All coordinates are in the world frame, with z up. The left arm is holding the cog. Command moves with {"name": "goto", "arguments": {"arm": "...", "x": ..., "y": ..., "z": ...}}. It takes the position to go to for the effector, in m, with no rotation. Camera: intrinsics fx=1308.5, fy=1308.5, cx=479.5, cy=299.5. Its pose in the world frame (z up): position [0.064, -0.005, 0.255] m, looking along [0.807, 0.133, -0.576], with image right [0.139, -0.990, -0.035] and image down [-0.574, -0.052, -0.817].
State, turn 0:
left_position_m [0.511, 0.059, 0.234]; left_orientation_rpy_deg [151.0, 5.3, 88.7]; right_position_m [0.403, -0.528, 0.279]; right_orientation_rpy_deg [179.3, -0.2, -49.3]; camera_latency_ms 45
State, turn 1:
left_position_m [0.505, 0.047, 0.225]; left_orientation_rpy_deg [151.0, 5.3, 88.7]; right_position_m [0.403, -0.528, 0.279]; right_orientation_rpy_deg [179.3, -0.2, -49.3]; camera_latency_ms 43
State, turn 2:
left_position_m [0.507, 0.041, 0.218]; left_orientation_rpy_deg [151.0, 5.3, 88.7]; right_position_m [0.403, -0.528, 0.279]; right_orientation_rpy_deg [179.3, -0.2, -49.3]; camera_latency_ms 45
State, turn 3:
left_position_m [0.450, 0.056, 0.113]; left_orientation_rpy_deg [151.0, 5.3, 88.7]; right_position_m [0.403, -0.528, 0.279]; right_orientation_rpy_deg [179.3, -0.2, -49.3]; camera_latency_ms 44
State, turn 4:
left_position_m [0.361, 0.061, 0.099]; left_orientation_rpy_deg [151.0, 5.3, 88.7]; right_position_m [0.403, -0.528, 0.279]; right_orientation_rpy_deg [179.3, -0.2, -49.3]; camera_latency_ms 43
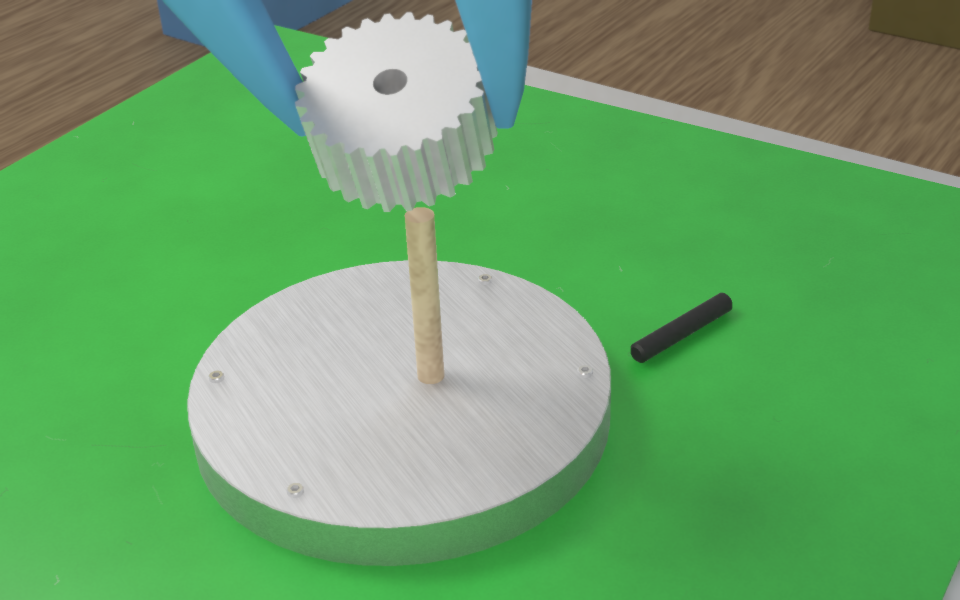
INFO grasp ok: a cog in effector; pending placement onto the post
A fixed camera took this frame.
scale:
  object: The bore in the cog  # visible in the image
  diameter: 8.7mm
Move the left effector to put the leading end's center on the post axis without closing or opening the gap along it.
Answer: {"name": "goto", "arguments": {"arm": "left", "x": 0.364, "y": 0.059, "z": 0.099}}

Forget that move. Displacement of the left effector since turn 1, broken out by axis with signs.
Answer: [-0.144, 0.014, -0.126]
